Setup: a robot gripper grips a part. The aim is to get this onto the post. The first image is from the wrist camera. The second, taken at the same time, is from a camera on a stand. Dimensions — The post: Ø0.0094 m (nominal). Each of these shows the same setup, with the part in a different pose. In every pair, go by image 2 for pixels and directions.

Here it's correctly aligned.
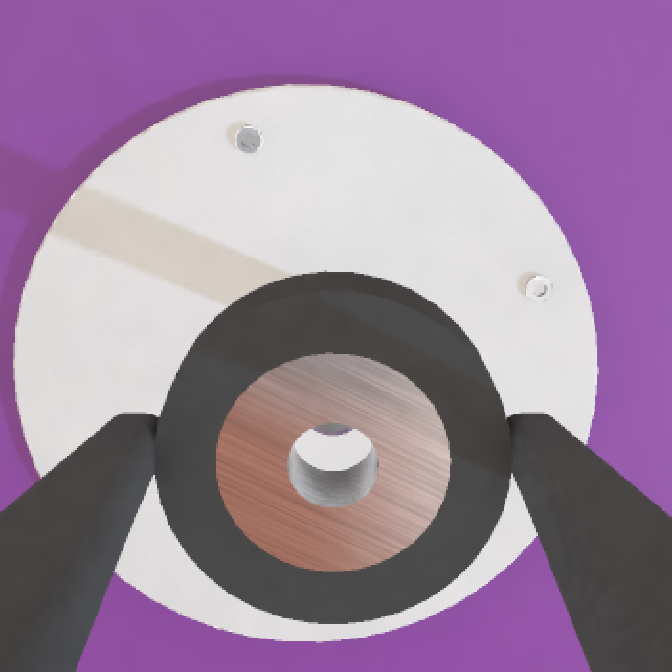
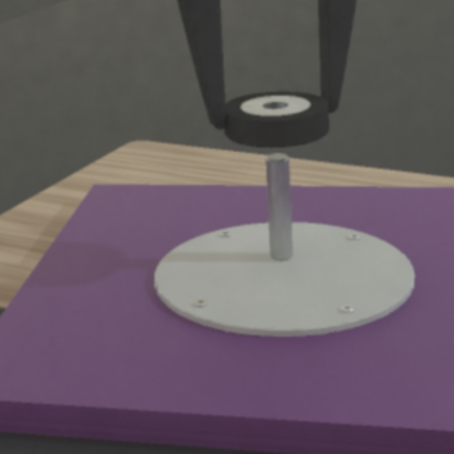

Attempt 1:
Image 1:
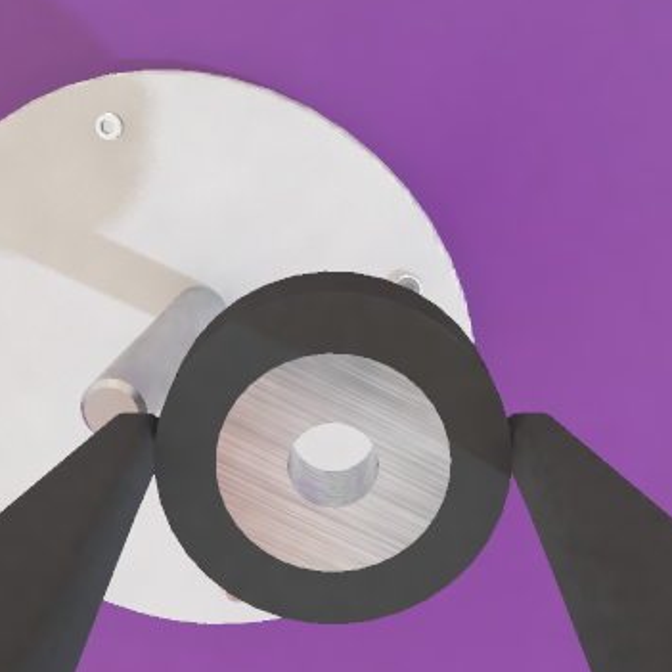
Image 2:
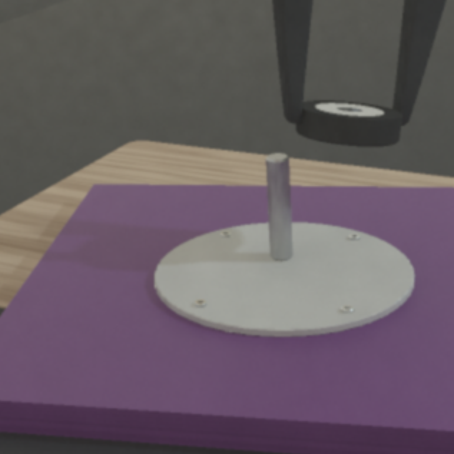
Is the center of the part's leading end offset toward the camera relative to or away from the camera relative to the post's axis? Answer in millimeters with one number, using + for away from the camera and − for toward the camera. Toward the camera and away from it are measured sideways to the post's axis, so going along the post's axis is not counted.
13

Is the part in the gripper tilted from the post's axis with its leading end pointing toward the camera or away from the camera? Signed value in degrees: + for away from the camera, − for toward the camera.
-7

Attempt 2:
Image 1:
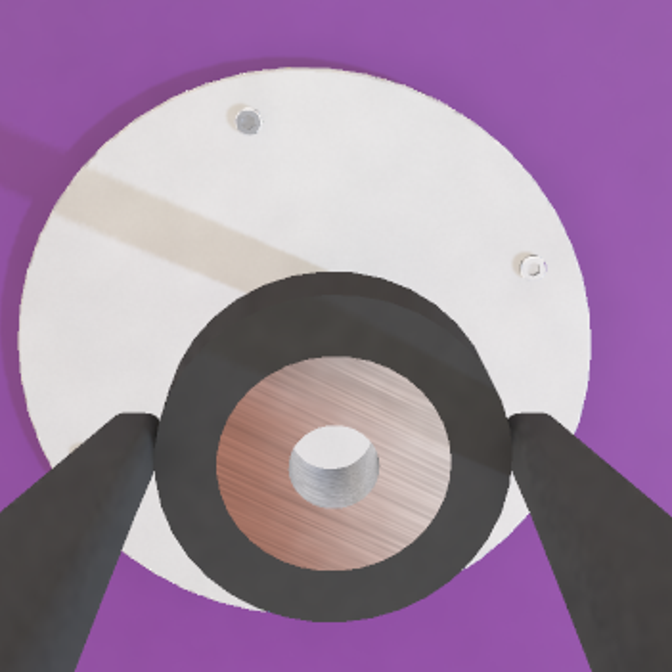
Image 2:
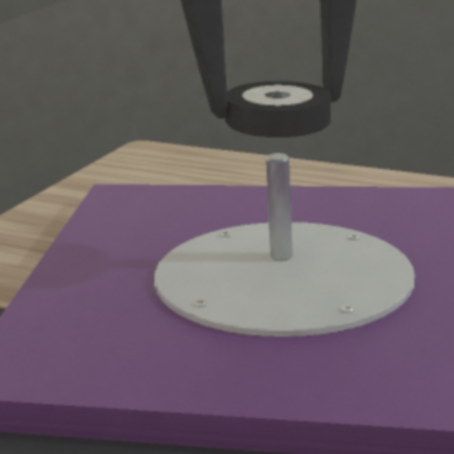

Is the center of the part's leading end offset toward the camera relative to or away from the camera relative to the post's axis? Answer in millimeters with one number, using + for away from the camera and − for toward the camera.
-1

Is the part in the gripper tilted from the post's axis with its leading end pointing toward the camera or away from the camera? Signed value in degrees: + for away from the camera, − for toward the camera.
1

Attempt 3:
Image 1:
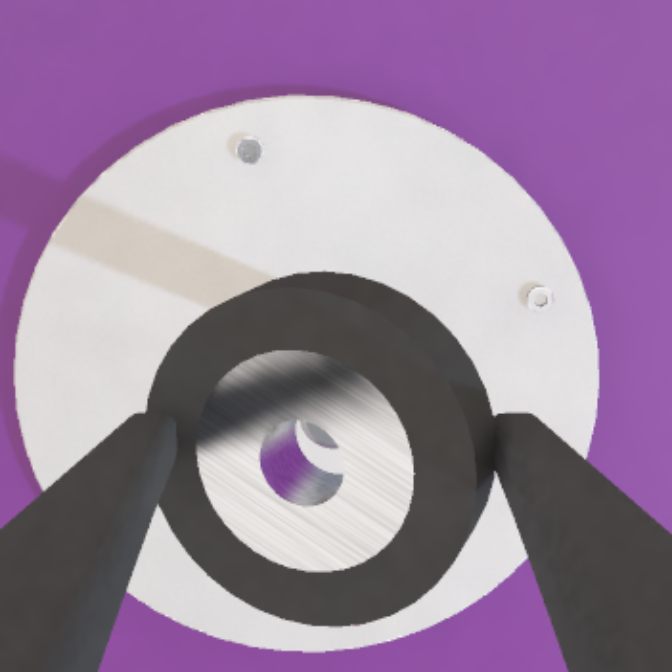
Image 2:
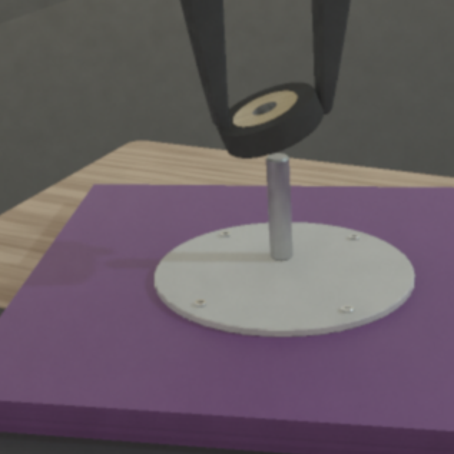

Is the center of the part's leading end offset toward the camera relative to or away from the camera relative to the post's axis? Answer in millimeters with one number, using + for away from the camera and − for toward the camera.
1

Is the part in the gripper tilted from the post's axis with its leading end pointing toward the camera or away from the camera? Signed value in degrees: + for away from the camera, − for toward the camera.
6
